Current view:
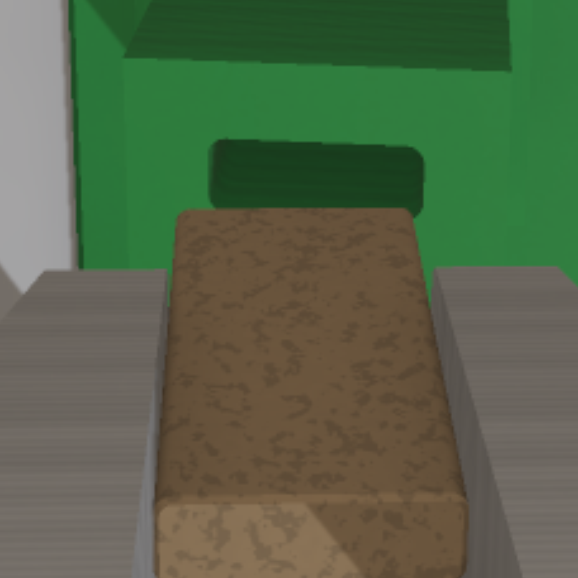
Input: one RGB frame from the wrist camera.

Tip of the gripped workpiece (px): [294, 242]
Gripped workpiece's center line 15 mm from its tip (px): [301, 374]
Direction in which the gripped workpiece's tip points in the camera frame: [-0.03, -0.26, 0.97]
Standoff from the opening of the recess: 16.4 mm
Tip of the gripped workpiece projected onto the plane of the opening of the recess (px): [316, 131]
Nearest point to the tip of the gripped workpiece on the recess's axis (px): [293, 295]
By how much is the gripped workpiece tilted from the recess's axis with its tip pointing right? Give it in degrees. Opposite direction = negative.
-7
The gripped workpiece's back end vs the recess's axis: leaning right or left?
Right
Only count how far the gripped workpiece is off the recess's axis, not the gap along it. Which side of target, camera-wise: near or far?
Near.
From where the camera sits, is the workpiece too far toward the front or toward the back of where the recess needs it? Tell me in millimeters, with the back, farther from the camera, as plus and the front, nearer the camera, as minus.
-3.8 mm
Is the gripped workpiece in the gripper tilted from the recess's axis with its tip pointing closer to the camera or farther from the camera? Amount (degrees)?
1° farther
